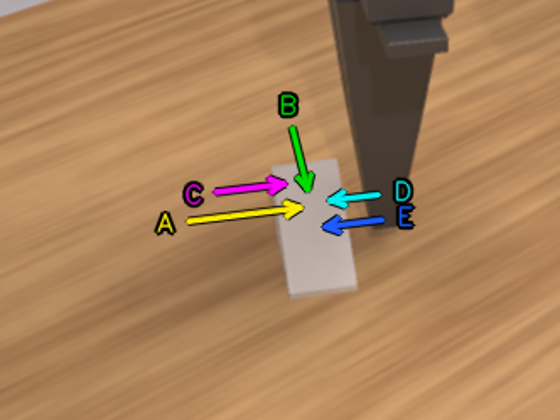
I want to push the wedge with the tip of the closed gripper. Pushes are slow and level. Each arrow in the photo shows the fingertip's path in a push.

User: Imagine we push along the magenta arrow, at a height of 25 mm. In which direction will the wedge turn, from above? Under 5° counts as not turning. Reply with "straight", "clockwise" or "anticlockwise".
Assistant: clockwise

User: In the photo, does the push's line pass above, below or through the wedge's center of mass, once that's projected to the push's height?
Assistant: Above it

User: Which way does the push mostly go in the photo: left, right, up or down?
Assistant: right

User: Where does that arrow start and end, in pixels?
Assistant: From [216, 192] to [283, 184]
